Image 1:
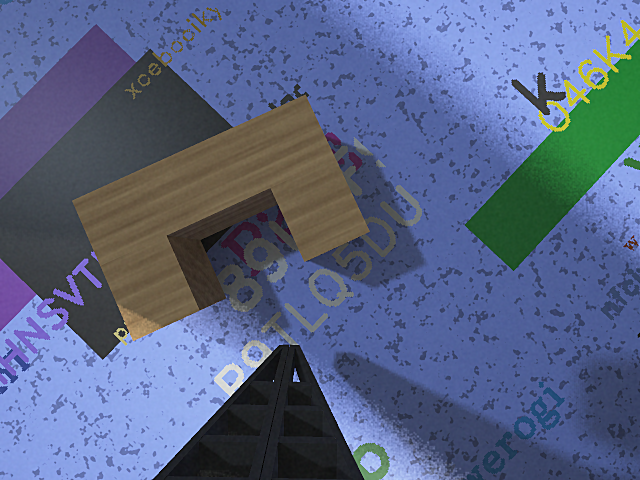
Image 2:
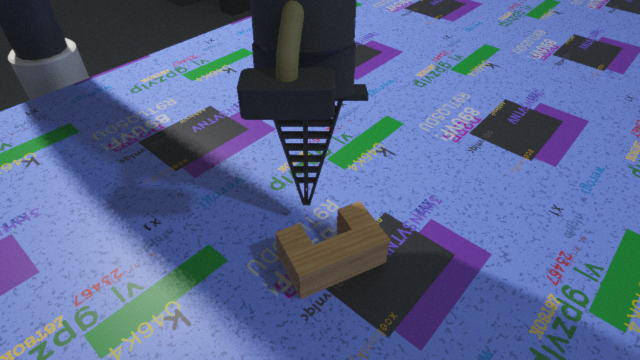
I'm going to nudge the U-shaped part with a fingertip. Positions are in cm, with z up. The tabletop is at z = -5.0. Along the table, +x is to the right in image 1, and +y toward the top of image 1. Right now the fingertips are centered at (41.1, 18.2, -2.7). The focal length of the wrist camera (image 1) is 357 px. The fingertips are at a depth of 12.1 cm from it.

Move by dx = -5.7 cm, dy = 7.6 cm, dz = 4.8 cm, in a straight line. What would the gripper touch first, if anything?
Nothing
